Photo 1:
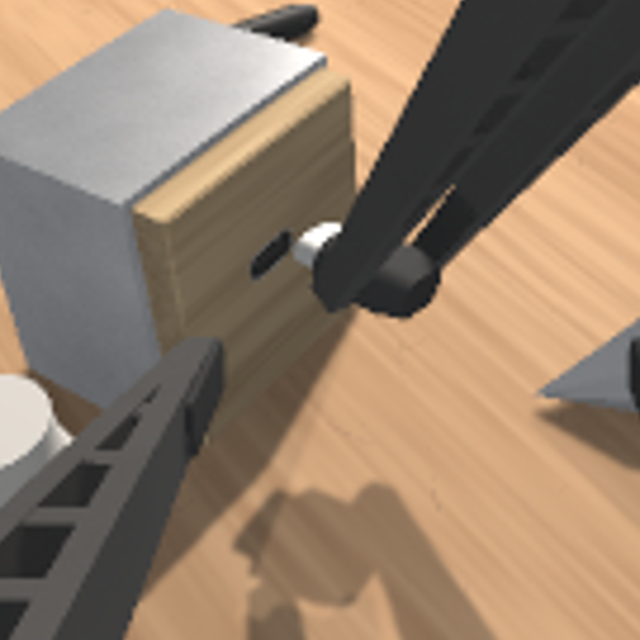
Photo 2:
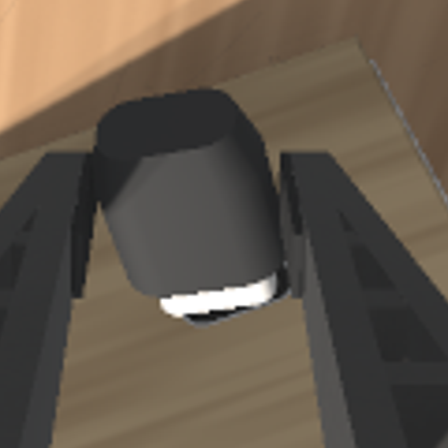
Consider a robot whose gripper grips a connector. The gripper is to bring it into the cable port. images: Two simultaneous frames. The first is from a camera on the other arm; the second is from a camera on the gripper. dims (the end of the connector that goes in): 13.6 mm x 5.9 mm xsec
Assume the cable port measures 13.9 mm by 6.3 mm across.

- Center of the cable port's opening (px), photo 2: [236, 291]
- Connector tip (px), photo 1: [313, 240]
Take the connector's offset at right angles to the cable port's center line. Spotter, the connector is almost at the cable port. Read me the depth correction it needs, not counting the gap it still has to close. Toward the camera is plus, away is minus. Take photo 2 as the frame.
-6.5 mm
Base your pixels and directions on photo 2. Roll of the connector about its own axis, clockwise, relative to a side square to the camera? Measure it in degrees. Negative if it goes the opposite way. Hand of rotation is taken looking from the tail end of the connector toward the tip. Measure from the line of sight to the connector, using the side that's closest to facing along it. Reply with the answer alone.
+13
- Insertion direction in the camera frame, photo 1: [-0.84, -0.37, 0.39]
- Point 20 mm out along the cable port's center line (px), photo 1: [347, 286]
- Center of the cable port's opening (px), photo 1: [271, 254]
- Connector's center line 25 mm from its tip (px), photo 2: [170, 138]
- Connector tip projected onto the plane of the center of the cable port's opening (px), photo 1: [275, 225]
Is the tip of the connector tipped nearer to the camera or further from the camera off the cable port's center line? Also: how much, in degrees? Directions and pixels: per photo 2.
Nearer, 6°
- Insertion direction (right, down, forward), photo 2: [0.19, 0.62, 0.76]
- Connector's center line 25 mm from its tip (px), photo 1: [413, 289]
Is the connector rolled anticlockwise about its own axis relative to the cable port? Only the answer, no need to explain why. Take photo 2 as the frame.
No
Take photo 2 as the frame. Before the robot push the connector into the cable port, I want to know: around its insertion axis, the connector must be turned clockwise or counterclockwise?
Counterclockwise
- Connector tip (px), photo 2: [219, 290]
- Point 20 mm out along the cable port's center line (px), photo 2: [207, 191]
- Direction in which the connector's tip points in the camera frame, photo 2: [0.22, 0.68, 0.70]
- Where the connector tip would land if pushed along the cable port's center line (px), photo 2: [233, 337]
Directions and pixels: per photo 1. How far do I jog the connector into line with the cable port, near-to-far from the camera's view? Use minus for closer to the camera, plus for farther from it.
+2.9 mm
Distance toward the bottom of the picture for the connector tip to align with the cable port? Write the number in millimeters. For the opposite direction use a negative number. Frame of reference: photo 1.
+6.1
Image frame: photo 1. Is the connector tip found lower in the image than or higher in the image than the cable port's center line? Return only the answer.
Higher
